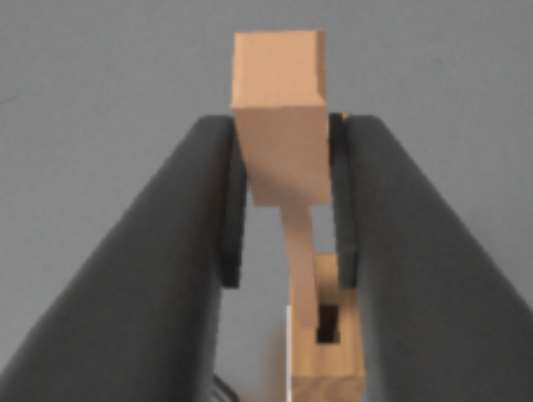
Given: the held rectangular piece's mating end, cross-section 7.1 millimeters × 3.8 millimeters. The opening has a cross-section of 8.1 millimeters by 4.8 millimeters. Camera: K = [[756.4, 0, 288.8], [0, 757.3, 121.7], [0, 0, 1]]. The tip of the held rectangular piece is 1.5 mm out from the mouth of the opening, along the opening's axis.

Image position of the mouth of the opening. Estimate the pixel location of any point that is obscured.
x=327, y=324
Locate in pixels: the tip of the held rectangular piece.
x=308, y=310
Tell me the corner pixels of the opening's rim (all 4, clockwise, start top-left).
x=315, y=304, x=338, y=304, x=340, y=344, x=316, y=344
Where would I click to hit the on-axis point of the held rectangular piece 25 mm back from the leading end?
x=303, y=265
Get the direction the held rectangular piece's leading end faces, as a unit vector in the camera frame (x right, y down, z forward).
[0.06, 0.53, 0.85]
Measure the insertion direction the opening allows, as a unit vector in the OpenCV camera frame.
[0.01, 0.51, 0.86]
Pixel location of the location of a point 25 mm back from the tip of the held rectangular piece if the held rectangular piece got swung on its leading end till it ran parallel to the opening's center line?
x=310, y=268
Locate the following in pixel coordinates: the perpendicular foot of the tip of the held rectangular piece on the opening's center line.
x=327, y=322
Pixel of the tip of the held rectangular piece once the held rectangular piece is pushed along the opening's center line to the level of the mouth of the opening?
x=308, y=312
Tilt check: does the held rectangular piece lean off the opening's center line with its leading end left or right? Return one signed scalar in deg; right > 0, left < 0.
3
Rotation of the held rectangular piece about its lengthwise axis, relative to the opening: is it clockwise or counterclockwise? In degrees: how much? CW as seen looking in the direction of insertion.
0°
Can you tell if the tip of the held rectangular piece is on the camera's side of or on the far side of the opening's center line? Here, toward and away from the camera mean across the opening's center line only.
Far side
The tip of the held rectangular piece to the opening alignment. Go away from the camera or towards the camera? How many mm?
2 mm towards
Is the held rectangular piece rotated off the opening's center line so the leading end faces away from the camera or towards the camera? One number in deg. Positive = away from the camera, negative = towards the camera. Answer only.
-1
